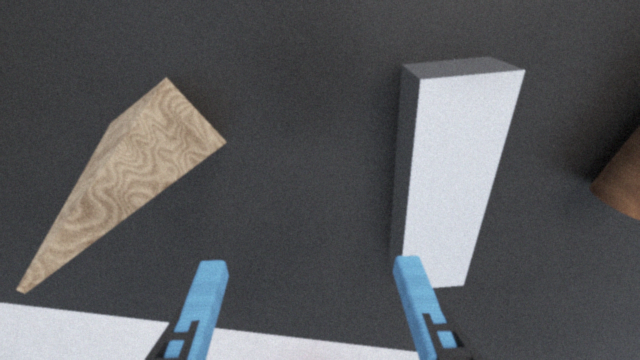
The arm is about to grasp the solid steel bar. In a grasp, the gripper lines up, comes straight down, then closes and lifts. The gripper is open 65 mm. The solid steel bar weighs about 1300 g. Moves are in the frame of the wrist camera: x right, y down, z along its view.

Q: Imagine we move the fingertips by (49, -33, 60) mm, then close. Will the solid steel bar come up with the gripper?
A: No.

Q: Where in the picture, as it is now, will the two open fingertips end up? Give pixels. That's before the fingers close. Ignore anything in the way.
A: (341, 181) and (450, 179)

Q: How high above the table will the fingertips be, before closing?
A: 5 mm
